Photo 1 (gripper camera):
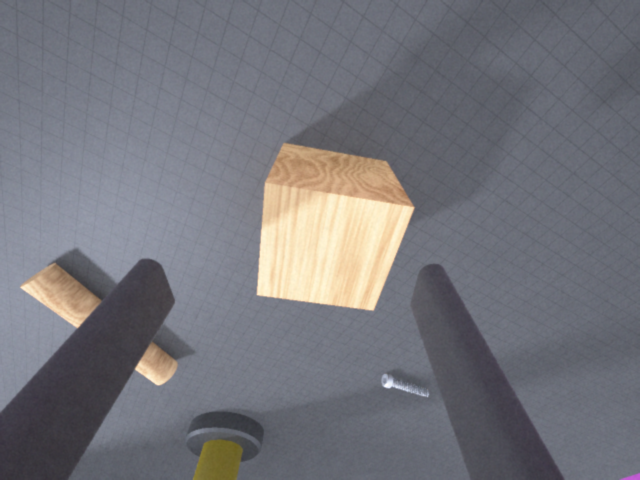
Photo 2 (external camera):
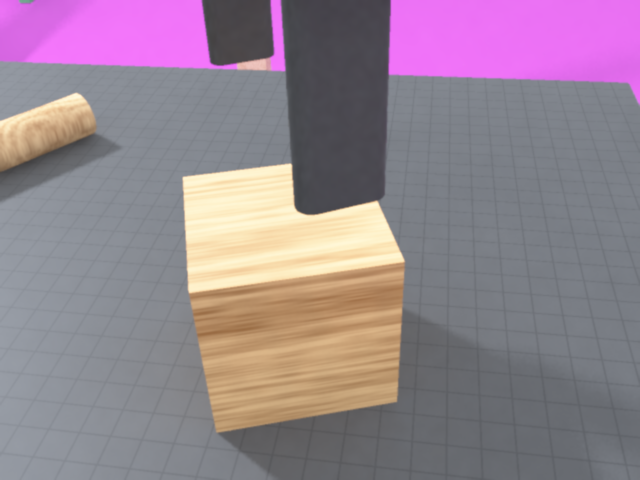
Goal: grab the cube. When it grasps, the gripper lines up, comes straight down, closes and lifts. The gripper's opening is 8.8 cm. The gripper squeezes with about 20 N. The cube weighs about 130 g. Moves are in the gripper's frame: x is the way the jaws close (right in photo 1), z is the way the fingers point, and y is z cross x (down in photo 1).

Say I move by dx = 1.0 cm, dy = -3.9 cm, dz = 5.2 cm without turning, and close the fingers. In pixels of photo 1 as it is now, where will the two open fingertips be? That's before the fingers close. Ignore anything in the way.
[222, 138] and [422, 142]

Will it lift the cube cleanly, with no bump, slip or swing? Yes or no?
No

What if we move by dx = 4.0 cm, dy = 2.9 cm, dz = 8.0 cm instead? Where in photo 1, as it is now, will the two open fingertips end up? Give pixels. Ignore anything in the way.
[298, 236] and [432, 238]

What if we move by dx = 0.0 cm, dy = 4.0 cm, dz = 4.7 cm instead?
[226, 280] and [378, 283]

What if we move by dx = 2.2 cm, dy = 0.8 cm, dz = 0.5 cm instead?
[237, 292] and [461, 296]

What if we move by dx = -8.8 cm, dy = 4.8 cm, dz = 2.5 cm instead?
[50, 316] and [216, 320]

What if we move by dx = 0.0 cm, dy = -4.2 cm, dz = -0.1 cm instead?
[124, 171] and [445, 176]

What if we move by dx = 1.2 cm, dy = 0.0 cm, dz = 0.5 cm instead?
[208, 276] and [444, 281]

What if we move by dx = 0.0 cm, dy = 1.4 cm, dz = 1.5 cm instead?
[195, 284] and [398, 288]

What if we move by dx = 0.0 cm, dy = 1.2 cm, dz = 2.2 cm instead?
[199, 270] and [395, 274]
